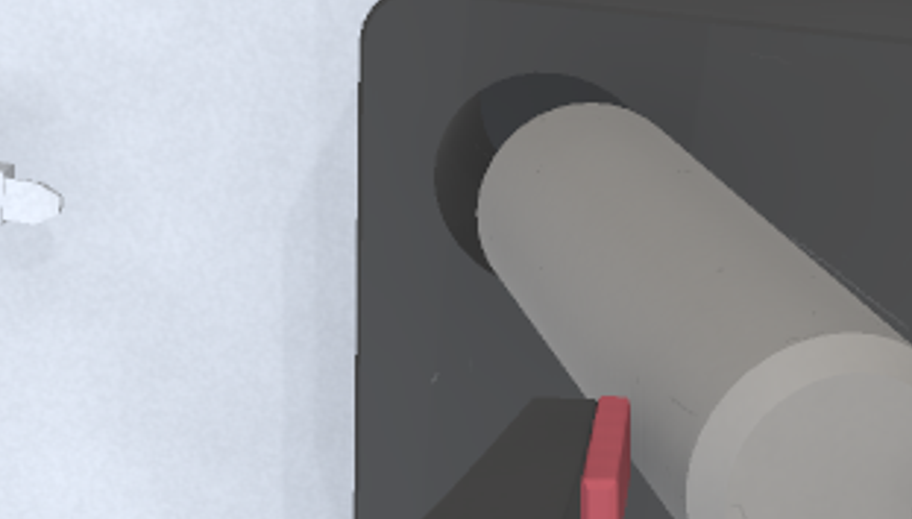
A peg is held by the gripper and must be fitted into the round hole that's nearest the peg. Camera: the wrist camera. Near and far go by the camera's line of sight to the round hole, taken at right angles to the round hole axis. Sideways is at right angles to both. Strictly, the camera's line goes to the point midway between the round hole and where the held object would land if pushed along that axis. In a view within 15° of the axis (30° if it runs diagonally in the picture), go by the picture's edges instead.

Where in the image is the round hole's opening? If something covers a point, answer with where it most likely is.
(549, 184)
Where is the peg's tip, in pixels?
(580, 204)
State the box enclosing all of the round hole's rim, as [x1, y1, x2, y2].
[434, 72, 663, 291]
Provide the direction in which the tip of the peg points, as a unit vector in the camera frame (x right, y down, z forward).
[-0.42, -0.38, 0.82]
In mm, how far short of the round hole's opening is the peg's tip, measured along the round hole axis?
4.1 mm
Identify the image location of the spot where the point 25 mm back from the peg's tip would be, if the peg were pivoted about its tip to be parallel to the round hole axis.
(553, 291)
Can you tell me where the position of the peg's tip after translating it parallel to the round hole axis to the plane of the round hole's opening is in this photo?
(584, 191)
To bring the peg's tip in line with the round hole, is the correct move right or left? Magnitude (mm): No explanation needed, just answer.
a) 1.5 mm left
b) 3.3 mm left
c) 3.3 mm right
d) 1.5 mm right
b
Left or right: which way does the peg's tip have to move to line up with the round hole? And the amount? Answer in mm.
3.3 mm left
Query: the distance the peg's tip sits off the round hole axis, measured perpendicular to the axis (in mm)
3.4
